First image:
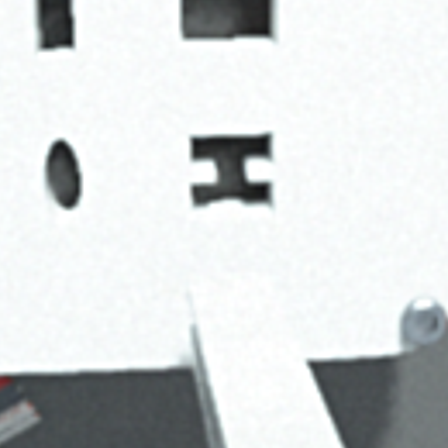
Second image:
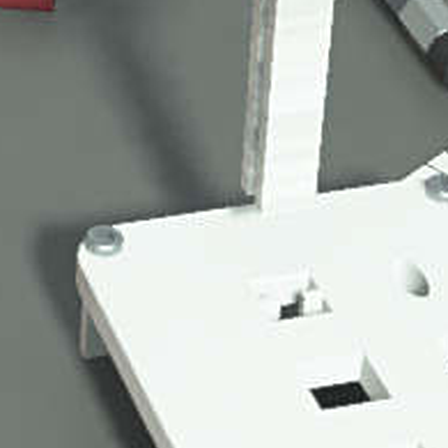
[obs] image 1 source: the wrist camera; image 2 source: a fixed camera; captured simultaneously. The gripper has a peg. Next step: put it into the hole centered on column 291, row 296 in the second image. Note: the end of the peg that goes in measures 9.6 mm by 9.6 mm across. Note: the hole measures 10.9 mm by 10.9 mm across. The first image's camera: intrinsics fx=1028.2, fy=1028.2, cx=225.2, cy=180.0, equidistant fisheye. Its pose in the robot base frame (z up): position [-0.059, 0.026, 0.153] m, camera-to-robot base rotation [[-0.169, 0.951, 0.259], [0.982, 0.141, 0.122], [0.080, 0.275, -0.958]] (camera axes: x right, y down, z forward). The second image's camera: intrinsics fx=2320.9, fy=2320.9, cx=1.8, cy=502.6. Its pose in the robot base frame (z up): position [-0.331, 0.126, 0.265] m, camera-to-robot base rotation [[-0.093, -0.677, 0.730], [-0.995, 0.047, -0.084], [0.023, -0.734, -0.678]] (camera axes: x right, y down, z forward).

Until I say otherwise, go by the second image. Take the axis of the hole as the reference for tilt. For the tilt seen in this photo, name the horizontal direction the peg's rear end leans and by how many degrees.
Left, 2.0°

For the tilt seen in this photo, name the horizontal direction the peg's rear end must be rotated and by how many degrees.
Right, 2.0°
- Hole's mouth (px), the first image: [231, 175]

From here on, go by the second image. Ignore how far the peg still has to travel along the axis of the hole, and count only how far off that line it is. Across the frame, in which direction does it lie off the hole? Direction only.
left

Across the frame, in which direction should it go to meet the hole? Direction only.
right
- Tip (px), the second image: [277, 195]
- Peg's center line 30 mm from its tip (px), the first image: [264, 429]

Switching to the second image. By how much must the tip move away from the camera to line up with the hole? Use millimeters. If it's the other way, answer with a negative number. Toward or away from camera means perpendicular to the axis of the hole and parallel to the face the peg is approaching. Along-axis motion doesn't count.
-13.4

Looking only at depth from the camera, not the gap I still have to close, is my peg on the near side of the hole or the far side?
It's on the far side.
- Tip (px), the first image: [227, 309]
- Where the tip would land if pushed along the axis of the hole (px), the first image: [220, 277]
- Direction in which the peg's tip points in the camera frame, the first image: [-0.12, -0.27, 0.95]
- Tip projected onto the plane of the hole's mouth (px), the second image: [270, 247]
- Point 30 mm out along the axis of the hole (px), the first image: [257, 255]
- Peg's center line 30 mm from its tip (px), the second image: [289, 43]
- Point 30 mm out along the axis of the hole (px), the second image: [311, 148]
